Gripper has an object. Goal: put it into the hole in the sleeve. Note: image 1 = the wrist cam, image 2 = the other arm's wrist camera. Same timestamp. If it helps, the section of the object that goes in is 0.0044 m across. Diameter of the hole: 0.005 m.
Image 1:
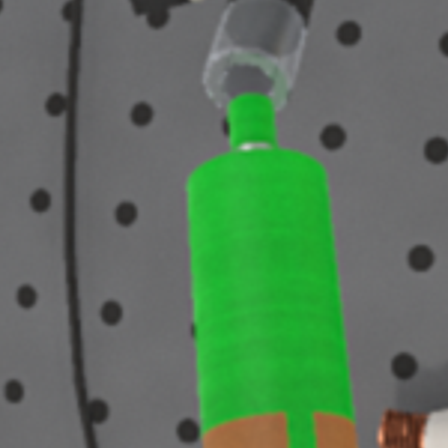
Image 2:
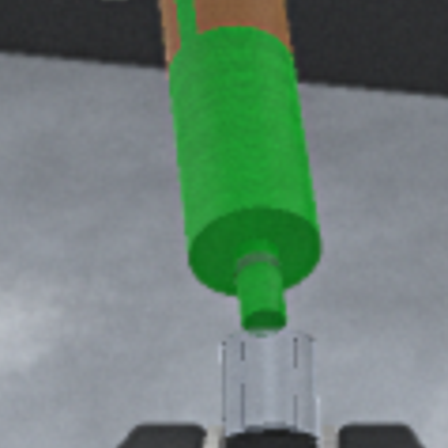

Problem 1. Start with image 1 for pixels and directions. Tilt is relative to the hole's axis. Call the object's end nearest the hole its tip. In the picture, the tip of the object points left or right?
left
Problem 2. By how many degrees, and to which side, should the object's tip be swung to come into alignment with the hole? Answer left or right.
17 degrees, right
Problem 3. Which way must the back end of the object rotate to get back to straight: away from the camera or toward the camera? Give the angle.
Toward the camera, 15°
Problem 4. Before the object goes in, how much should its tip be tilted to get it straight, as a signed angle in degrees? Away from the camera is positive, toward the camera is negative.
+15°
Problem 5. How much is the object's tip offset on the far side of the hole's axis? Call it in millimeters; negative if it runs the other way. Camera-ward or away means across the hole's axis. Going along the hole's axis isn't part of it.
0.7
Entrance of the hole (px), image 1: (246, 85)
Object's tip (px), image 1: (250, 105)
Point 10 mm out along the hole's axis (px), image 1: (227, 153)
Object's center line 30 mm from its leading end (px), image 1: (276, 405)
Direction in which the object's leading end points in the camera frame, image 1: [-0.10, -0.90, 0.42]
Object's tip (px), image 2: (264, 323)
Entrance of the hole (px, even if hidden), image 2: (268, 340)
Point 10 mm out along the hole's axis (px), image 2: (265, 236)
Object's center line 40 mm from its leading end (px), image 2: (224, 23)
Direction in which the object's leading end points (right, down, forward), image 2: [0.12, 0.83, -0.54]
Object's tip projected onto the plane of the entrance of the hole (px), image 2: (265, 343)
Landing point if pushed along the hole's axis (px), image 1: (254, 92)
